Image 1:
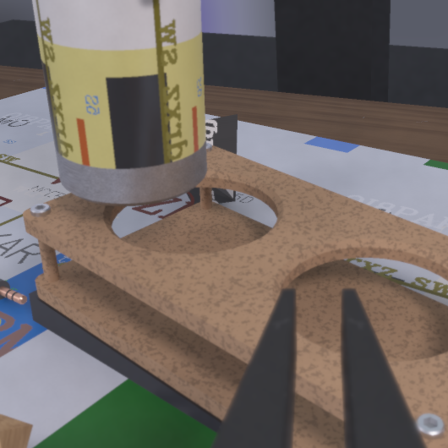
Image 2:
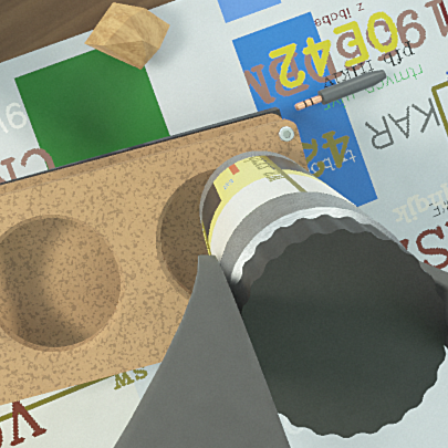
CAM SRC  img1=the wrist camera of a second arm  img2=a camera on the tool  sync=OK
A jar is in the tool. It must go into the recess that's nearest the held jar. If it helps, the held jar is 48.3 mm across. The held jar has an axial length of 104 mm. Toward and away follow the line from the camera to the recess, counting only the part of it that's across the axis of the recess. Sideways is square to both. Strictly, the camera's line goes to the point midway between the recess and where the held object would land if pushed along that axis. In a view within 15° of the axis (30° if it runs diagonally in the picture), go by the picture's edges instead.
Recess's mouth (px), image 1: (195, 207)
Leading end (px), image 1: (135, 176)
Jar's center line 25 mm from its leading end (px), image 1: (128, 105)
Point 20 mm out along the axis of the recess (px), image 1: (192, 155)
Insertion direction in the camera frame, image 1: [-0.04, 0.87, 0.49]
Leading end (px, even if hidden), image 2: (258, 209)
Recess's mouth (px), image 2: (228, 239)
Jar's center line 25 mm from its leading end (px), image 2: (271, 227)
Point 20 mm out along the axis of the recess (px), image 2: (234, 256)
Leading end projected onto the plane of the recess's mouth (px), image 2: (253, 201)
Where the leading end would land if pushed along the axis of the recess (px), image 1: (138, 207)
